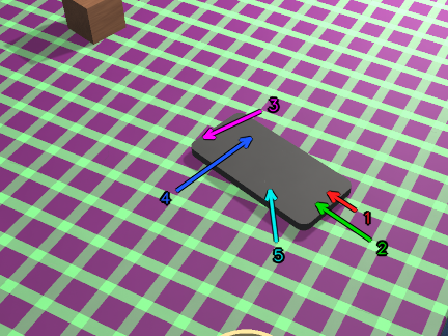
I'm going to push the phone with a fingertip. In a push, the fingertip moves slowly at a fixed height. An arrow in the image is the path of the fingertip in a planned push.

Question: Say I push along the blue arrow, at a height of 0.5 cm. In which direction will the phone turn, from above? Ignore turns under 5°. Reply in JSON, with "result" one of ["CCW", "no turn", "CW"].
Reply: {"result": "CW"}
